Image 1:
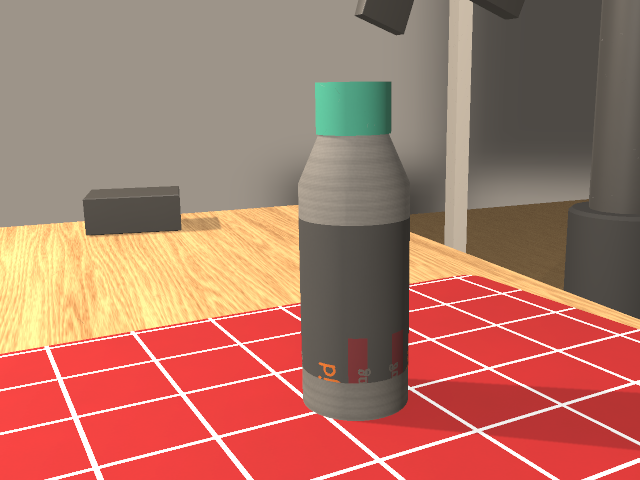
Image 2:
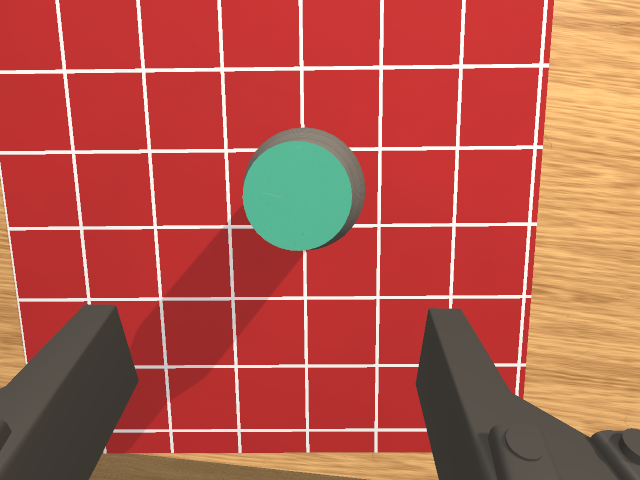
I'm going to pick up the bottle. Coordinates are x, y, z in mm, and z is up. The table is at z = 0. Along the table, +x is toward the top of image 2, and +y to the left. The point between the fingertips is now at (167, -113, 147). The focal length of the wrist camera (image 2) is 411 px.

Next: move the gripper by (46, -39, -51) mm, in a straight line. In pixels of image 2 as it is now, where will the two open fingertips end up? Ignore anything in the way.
(316, 140) and (513, 142)

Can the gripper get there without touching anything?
No.

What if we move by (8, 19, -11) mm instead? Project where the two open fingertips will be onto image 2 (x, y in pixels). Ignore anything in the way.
(66, 291) and (328, 294)

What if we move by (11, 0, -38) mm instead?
(184, 259) and (393, 261)

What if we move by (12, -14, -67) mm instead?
(250, 239) and (418, 241)

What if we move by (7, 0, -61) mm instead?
(207, 254) and (381, 256)
